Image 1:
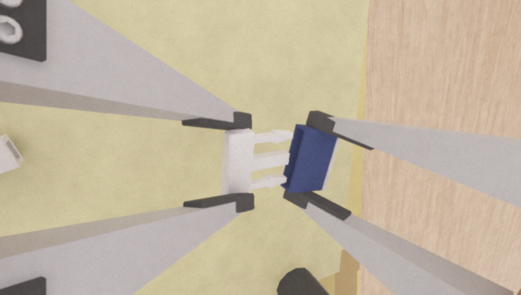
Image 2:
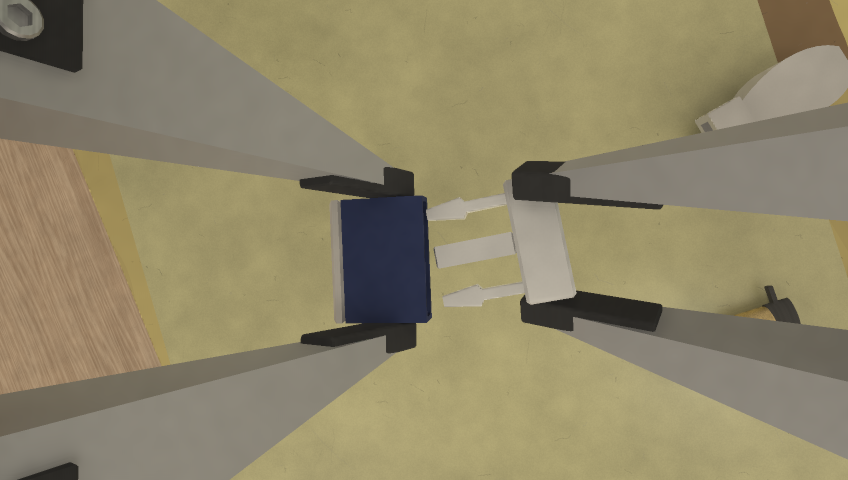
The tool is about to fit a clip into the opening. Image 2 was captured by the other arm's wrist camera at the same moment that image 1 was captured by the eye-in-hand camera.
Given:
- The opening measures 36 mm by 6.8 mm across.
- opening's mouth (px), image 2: [426, 258]
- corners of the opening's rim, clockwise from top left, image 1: [296, 127], [304, 130], [288, 189], [281, 184]
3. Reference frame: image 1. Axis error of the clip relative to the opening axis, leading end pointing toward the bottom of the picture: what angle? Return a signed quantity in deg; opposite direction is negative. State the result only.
-8
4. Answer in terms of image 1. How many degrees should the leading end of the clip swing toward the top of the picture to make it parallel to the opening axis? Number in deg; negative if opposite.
-8
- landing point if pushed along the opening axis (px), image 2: [428, 258]
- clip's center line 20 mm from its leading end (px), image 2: [498, 245]
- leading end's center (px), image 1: [286, 156]
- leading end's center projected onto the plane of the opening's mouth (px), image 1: [290, 156]
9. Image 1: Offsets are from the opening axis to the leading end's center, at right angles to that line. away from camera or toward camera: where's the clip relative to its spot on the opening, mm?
away from camera, 2 mm
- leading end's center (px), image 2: [436, 258]
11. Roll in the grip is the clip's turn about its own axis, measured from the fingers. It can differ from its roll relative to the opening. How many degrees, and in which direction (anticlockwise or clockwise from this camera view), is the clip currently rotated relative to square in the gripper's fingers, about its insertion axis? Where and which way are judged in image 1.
25°, clockwise
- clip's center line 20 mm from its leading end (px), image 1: [257, 161]
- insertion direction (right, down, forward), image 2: [-0.98, 0.04, 0.19]
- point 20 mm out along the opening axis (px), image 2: [491, 256]
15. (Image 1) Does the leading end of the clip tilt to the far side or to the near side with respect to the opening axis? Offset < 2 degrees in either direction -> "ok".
near side
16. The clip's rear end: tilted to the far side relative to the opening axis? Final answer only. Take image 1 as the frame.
yes
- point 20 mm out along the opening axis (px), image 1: [264, 158]
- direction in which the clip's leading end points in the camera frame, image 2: [-0.96, 0.20, 0.19]
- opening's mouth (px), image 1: [292, 158]
